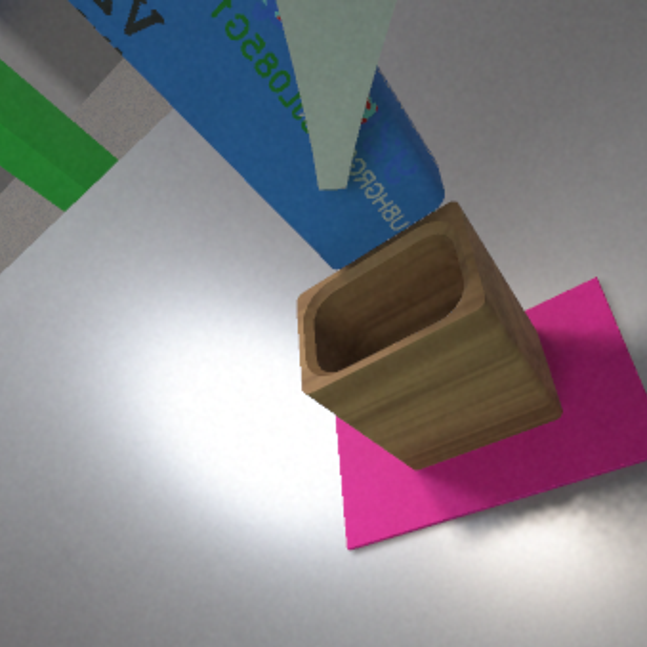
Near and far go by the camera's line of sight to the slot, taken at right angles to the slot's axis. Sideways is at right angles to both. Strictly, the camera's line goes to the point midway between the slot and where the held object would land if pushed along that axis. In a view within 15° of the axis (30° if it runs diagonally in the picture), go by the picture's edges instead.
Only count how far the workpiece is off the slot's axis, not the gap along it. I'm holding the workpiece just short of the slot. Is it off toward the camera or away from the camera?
It's off away from the camera.
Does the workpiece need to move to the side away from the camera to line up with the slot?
No
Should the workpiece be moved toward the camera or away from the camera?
toward the camera
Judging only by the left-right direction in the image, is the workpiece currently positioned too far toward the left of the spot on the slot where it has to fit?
No
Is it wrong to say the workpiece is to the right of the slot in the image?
No
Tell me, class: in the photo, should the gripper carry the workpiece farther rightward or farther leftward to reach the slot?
It should carry it farther leftward.
